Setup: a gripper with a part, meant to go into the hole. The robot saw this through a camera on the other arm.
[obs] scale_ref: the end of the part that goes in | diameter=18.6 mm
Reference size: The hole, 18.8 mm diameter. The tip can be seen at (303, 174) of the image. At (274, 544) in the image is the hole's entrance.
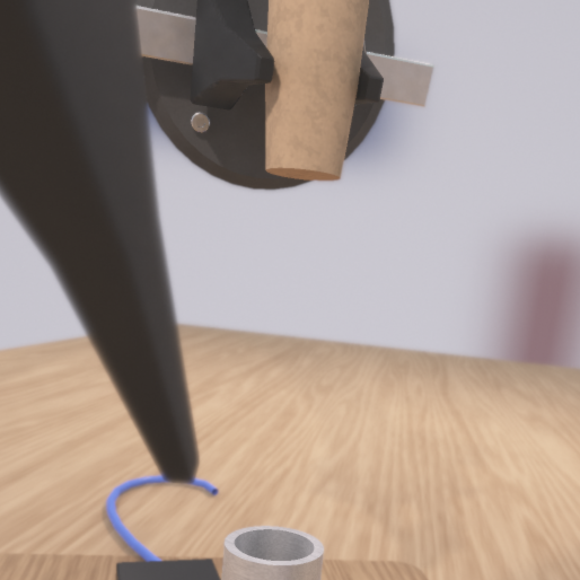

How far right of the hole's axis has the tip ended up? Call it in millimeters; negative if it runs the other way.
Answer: -0.9
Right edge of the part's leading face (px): (340, 178)
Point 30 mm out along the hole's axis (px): (285, 419)
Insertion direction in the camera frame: [-0.10, 0.97, 0.22]
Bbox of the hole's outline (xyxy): [234, 529, 314, 560]
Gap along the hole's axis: 82.0 mm
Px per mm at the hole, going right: 4.3
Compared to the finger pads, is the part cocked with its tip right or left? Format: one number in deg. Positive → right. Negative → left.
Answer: 0
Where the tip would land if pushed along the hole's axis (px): (270, 544)
